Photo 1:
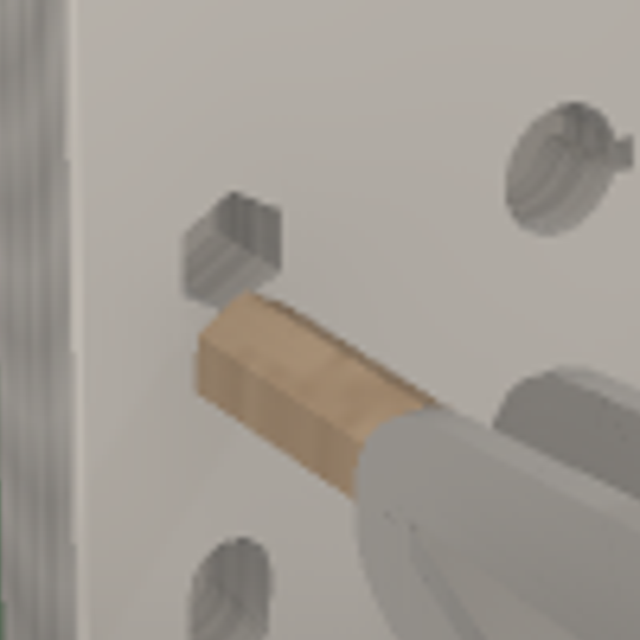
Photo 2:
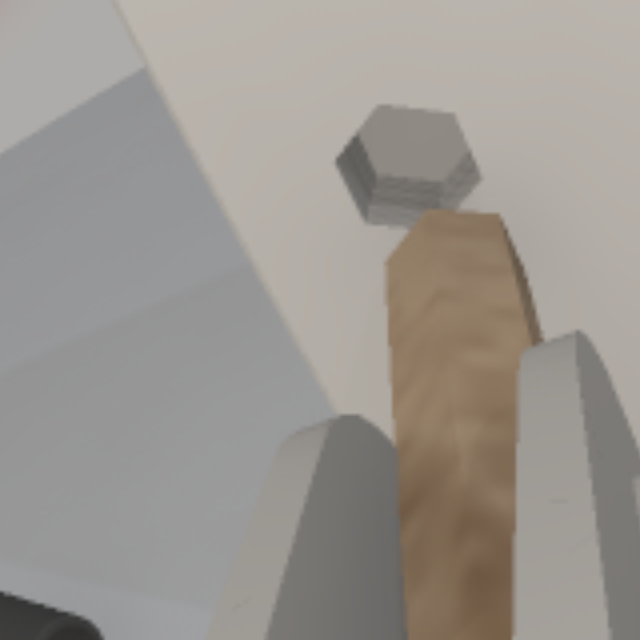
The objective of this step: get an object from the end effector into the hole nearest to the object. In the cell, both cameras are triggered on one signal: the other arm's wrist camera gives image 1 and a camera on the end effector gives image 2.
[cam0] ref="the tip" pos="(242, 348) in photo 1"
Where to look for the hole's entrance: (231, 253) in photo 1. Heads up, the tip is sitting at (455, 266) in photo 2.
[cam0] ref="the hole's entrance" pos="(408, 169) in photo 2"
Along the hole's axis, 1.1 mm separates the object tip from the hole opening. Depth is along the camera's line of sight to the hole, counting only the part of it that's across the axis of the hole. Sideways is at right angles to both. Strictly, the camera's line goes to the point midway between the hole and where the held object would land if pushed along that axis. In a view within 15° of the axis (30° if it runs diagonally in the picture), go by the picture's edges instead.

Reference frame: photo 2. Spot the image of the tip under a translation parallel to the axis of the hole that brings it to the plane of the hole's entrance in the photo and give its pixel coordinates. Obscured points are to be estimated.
(456, 260)

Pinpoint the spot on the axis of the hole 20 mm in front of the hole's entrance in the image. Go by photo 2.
(389, 286)

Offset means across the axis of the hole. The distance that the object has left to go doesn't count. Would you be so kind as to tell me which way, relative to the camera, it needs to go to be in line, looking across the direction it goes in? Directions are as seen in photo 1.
Toward the camera

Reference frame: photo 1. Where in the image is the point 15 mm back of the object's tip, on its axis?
(350, 419)

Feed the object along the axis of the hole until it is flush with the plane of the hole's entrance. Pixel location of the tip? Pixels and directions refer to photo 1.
(235, 343)

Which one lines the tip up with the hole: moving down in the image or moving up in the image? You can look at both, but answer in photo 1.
Up

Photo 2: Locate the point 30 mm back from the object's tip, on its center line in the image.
(494, 506)

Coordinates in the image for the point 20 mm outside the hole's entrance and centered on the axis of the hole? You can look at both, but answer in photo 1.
(364, 336)

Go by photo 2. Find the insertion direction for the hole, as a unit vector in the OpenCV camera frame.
[-0.06, -0.60, 0.80]

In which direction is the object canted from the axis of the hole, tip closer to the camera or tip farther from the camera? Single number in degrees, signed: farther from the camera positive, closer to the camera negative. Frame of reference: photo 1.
-6

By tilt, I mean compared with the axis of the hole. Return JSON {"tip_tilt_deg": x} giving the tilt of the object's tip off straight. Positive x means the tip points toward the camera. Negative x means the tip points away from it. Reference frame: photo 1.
{"tip_tilt_deg": 6}

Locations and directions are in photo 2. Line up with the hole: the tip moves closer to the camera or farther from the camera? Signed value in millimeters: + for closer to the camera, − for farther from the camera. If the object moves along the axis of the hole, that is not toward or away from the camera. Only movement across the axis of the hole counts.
7.5

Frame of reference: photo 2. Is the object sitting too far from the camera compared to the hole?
Yes
